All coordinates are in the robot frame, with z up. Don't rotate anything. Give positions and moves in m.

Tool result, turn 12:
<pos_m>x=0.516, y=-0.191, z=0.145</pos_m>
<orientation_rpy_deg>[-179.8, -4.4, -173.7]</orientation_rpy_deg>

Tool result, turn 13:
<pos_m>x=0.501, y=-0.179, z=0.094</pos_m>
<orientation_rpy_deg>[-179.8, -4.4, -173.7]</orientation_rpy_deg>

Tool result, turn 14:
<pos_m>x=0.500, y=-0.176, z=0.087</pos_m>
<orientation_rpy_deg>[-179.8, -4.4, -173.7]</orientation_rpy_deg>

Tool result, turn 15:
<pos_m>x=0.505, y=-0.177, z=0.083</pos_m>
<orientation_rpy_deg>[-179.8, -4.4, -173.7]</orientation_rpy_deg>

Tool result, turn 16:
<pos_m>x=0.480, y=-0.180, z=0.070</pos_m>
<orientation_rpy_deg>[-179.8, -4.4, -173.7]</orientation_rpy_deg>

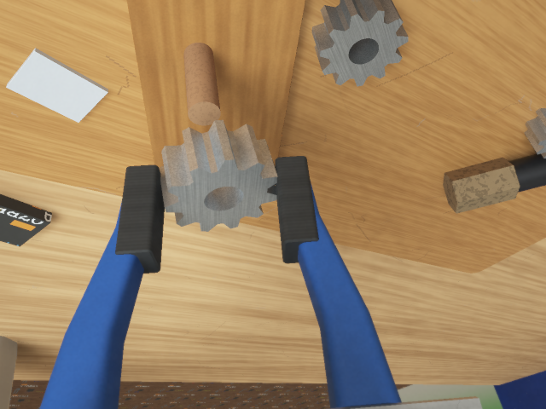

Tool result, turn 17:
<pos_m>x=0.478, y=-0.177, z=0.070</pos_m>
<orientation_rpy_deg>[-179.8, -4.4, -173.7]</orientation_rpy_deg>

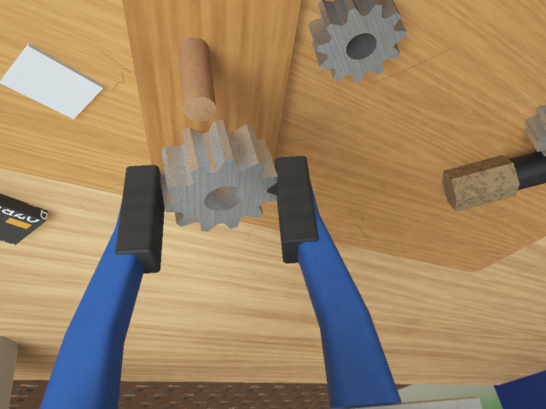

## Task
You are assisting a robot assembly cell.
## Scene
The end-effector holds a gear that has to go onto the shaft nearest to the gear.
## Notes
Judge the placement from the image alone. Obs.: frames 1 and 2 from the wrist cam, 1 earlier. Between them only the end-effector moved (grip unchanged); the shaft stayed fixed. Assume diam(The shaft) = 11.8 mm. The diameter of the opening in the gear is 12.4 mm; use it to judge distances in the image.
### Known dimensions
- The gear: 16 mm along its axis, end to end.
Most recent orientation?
[-179.8, -4.4, -173.7]

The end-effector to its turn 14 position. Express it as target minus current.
x=0.022, y=0.001, z=0.017

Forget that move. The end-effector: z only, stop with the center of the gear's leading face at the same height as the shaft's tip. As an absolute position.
x=0.478, y=-0.177, z=0.046
